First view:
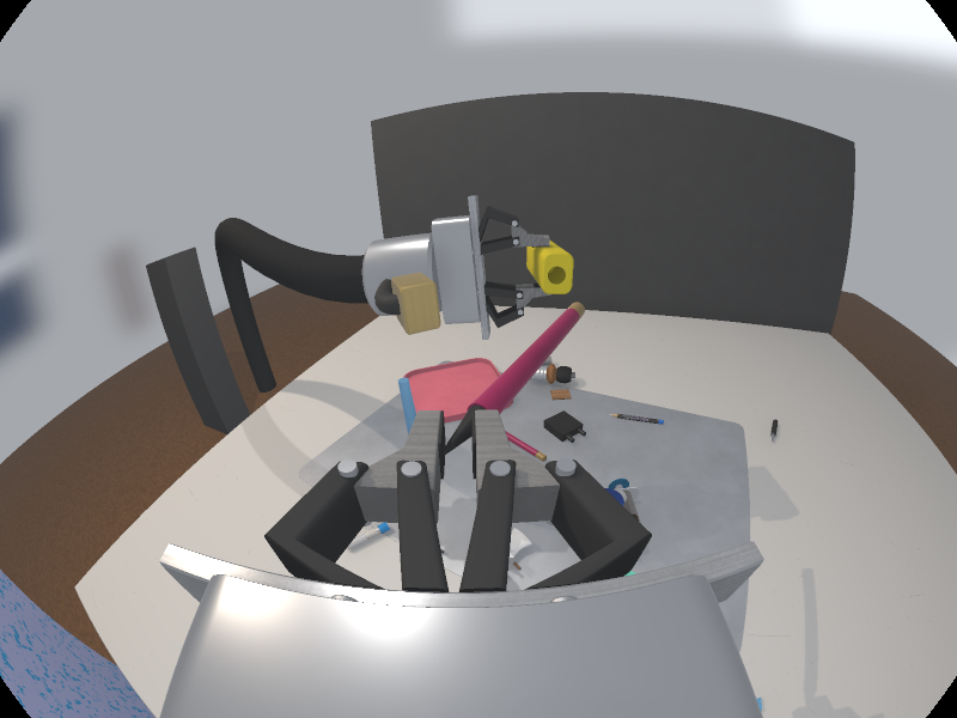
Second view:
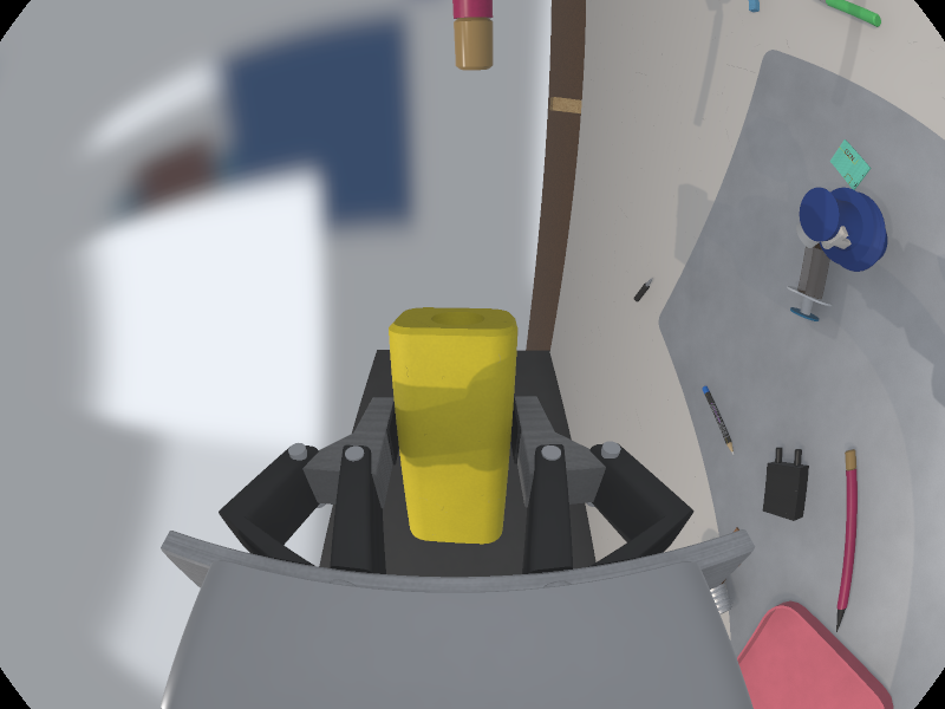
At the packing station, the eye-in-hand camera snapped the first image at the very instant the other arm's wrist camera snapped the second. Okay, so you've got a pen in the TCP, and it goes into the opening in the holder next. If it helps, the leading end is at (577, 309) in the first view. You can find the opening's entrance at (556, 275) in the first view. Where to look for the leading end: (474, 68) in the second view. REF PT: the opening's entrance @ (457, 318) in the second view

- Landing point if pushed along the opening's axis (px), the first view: (553, 280)
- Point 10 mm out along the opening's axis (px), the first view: (560, 278)
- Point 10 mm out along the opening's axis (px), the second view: (458, 280)
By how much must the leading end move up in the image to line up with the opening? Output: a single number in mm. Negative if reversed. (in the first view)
3.8
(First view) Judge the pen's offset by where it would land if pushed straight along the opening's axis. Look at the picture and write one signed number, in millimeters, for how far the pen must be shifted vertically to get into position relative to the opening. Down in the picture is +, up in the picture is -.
-3.8 mm
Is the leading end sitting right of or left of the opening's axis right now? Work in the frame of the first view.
Left
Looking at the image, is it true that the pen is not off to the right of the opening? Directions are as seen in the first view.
Yes
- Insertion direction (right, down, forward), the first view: [-0.03, -0.46, 0.89]
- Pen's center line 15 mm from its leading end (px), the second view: (473, 13)
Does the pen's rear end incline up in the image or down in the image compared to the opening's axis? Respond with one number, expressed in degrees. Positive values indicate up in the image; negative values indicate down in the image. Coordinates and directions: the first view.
0
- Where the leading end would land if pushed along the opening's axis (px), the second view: (471, 321)
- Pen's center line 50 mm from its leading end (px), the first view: (550, 339)
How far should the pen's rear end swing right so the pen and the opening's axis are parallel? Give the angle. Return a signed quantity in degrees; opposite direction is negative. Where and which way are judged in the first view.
31
